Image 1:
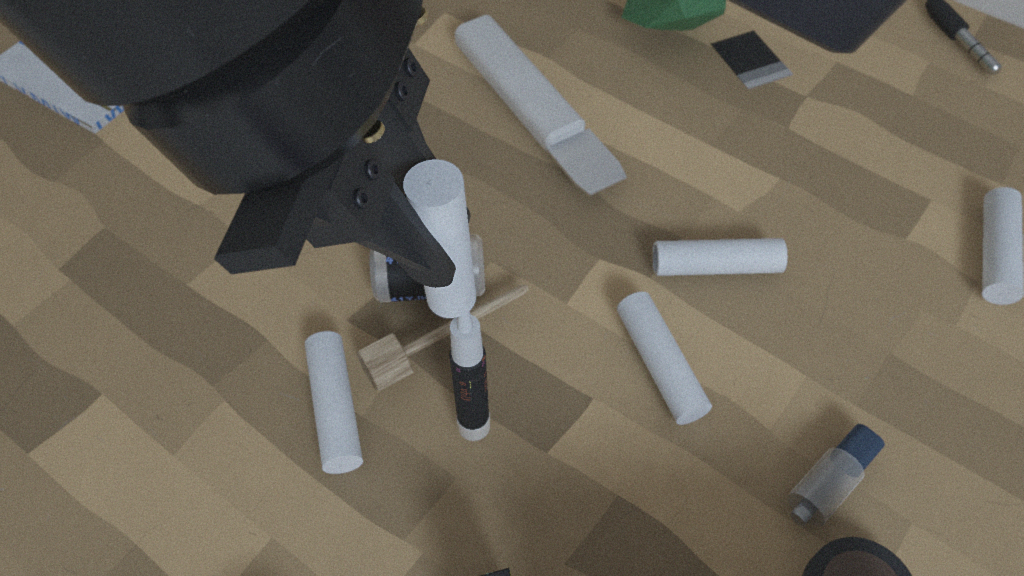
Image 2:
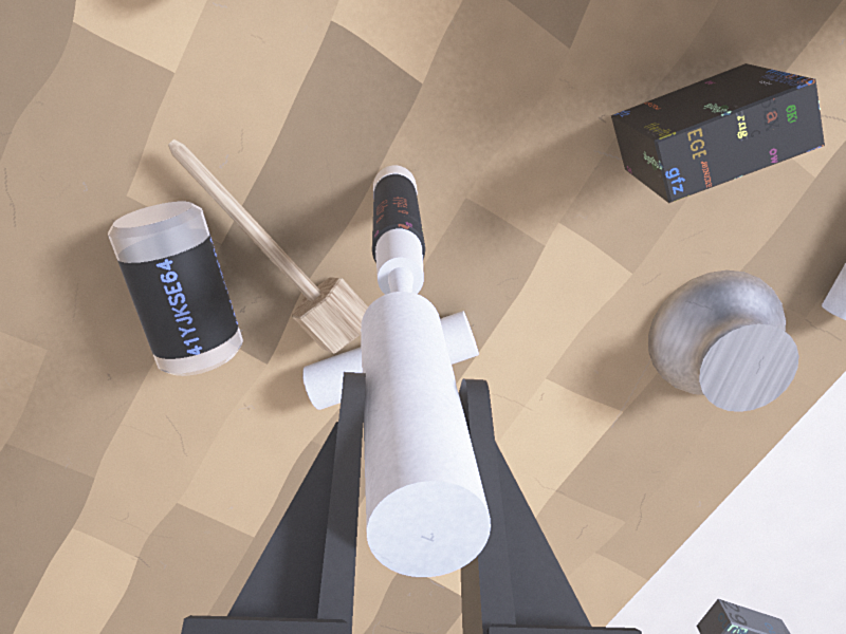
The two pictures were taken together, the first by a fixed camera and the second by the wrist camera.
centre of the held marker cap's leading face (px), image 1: (451, 297)
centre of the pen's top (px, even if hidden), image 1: (463, 306)
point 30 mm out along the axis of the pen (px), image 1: (457, 244)
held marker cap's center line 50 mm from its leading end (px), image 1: (433, 186)
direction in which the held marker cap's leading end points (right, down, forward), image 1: [0.02, 0.53, 0.85]
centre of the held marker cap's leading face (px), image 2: (400, 327)
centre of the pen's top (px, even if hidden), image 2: (402, 301)
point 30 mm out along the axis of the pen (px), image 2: (407, 385)
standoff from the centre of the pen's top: 0.41 cm
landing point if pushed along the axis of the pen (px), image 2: (400, 317)
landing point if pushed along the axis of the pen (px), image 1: (452, 304)
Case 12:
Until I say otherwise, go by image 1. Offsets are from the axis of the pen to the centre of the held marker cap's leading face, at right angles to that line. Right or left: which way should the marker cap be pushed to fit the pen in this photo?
It should be pushed to the right.
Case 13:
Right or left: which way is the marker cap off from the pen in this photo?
It's off to the left.
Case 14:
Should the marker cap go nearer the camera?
Yes
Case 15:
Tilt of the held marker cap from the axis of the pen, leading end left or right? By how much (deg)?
right, 1°
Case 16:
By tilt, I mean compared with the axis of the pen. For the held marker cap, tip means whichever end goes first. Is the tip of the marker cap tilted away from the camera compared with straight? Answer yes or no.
yes
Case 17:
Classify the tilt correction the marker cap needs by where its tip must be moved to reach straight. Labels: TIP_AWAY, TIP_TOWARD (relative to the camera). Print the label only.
TIP_TOWARD
